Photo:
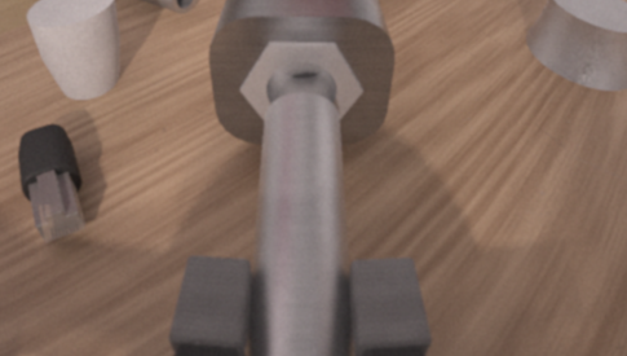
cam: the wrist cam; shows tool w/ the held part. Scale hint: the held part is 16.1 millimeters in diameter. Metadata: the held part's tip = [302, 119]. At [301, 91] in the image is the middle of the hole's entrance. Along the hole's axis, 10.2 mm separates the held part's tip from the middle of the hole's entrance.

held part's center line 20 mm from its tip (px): [301, 196]
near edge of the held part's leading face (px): [302, 92]
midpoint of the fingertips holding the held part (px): [300, 272]
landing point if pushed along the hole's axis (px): [302, 91]
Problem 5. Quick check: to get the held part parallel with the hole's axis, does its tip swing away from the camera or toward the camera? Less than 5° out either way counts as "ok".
away
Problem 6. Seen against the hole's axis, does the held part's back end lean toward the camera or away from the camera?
away
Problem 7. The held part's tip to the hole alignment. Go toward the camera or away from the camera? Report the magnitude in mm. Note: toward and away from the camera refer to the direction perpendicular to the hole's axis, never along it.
0.1 mm away
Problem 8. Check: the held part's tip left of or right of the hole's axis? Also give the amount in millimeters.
0.1 mm right
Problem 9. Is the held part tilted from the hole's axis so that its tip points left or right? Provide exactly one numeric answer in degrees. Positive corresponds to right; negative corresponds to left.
0
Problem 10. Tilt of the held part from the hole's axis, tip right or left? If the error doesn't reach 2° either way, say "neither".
neither
